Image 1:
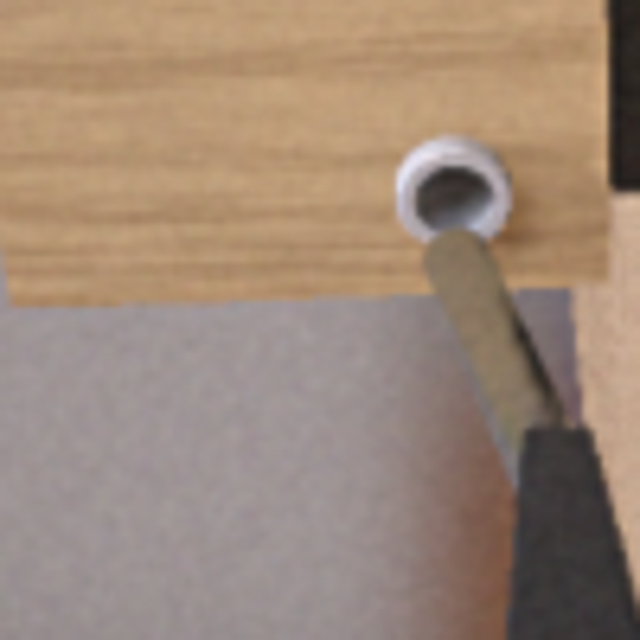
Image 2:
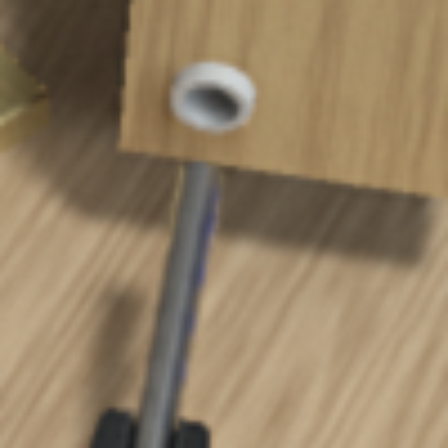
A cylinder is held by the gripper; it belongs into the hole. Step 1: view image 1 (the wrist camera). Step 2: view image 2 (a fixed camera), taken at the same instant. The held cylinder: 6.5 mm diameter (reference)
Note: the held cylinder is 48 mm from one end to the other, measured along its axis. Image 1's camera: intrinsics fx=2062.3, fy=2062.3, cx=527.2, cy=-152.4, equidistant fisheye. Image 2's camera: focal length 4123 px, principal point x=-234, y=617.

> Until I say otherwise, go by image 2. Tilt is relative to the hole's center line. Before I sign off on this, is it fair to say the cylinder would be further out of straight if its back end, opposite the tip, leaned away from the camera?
Yes
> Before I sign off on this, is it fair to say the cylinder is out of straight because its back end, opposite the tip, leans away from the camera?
Yes
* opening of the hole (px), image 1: x=454, y=201
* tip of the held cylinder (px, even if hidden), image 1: x=454, y=254
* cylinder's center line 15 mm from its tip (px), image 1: x=490, y=336
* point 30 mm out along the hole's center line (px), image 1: x=461, y=364
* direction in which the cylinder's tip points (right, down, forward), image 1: [-0.24, -0.32, 0.92]
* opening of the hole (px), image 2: x=210, y=106
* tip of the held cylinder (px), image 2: x=202, y=171
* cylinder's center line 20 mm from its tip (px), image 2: x=179, y=298
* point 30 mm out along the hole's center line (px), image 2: x=177, y=272
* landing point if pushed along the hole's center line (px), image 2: x=215, y=106
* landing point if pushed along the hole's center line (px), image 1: x=452, y=195
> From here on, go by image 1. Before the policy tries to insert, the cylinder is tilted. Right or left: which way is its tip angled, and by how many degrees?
Left, 11 degrees
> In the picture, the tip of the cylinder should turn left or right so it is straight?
right
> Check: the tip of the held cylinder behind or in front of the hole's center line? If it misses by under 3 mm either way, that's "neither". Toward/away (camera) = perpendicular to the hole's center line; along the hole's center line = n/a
neither
